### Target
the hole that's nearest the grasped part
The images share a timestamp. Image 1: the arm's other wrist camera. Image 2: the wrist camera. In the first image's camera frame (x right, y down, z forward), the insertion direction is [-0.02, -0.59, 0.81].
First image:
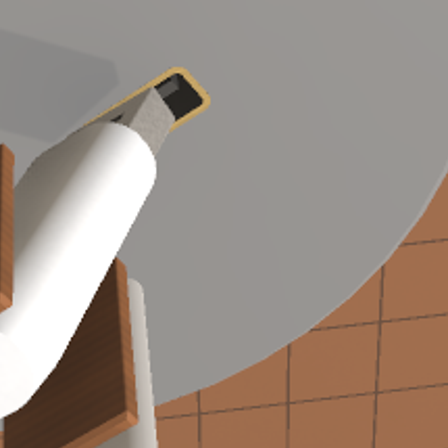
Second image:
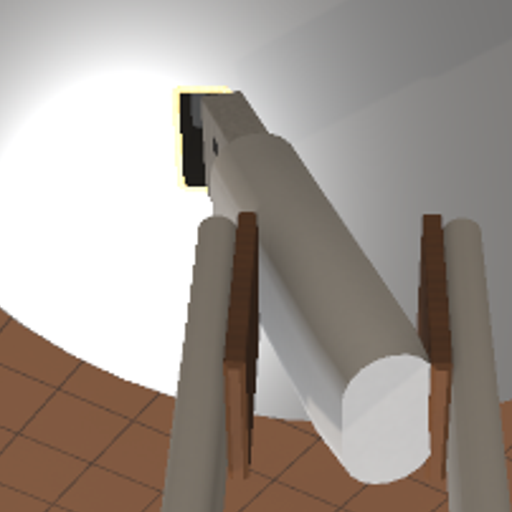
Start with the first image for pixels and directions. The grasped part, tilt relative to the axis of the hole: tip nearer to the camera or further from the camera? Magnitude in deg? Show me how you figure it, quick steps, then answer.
Tip at [120, 127]
30 mm back along its center line: [41, 255]
If it were straight, that would be at [136, 313]
The difference has a component of 52.7 px nearer to the camera
At about 8.28 px/mm, that's 52.7 / 8.28 = 6.4 mm
Its tail end leans asin(6.4 / 30) = 12° that way, so its tip points further from the camera
Final answer: further, 12°
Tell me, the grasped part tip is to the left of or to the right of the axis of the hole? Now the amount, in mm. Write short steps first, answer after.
Tip at [120, 127], hole at [145, 116]
Gap along the axis ≈ 3.0 mm
Pushed straight in, it lands at [119, 111]
Its miss has a component of 24.9 px to the left
Scale that way ≈ 9.1 px/mm
Offset = 24.9 / 9.1 = 2.7 mm
Final answer: left, 2.7 mm
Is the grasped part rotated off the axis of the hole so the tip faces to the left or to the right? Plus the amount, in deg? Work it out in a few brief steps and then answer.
Tip at [120, 127]
30 mm back along its center line: [41, 255]
If it were straight, that would be at [136, 313]
The difference has a component of 88.8 px to the left
At about 10.8 px/mm, that's 88.8 / 10.8 = 8.2 mm
Its tail end leans asin(8.2 / 30) = 16° that way, so its tip points to the right
Final answer: right, 16°
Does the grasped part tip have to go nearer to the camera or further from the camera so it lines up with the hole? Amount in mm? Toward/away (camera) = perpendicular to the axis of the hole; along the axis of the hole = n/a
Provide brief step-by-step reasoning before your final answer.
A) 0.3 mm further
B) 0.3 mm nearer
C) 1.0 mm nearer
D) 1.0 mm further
The first image: tip at [120, 127], hole at [145, 116]
The second image: tip at [223, 142], hole at [204, 140]
Let g be the gap along the axis, d the offset away from the first image's camera, and s the offset to the right in the first image
s ≈ -2.7 mm
In the first image it looks 0.9 mm out along the axis: 0.57 g + 0.82 d + 0.01 s = 0.9
In the second image it looks 0.0 mm out along the axis: 0.57 g - 0.33 d + 0.75 s = 0.0
Solving: g = 3.0 mm, d = -1.0 mm
Final answer: D
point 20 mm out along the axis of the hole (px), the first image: [157, 230]
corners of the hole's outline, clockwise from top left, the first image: [84, 131], [178, 70], [206, 101], [113, 161]
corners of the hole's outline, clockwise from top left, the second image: [178, 91], [226, 91], [230, 186], [183, 186]
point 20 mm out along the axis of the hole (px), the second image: [189, 252]
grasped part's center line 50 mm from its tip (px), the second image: [381, 407]
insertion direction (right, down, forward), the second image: [-0.02, -0.59, 0.81]
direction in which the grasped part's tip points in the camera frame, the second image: [-0.35, -0.46, 0.82]
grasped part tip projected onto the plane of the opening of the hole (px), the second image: [225, 126]
